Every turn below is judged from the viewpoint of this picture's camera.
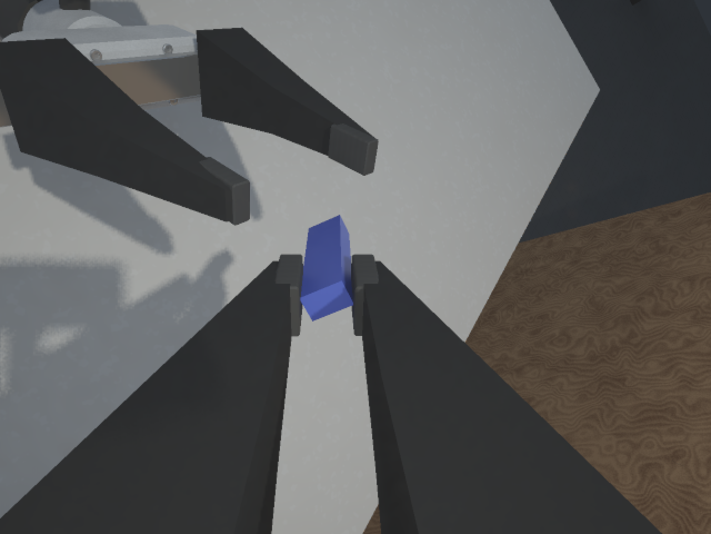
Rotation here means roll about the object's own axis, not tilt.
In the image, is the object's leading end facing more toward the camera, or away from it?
Away
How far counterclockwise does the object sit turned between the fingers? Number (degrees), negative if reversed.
26
